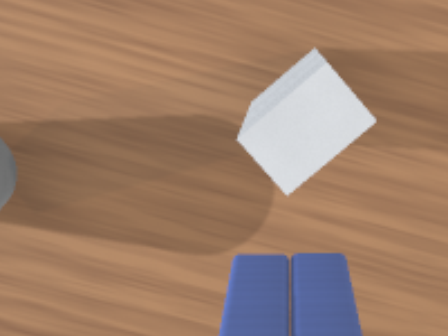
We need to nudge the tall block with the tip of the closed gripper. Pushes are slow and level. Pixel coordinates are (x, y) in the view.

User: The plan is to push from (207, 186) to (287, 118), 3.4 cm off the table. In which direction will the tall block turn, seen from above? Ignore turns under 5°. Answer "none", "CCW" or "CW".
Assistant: none
